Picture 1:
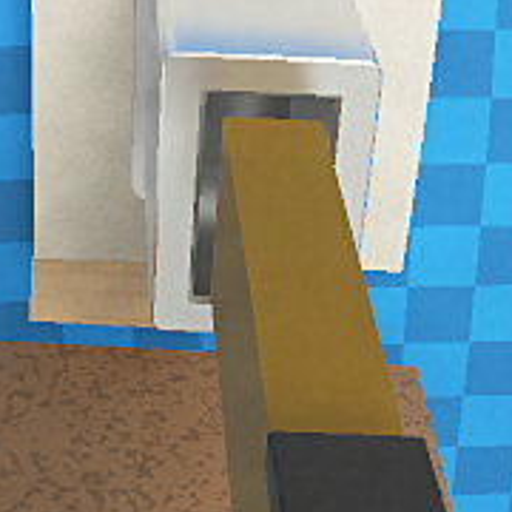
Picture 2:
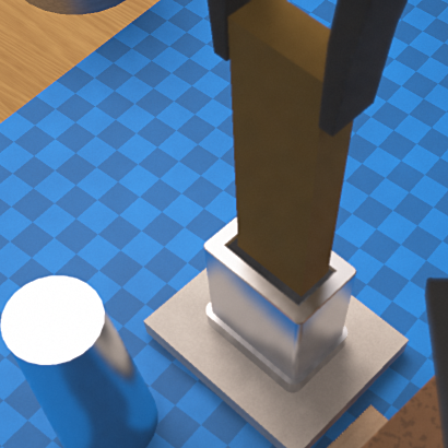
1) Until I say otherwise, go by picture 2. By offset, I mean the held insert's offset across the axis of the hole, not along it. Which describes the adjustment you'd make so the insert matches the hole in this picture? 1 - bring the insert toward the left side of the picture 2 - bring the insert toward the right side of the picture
1

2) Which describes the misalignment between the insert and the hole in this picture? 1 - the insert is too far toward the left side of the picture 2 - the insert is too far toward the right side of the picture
2
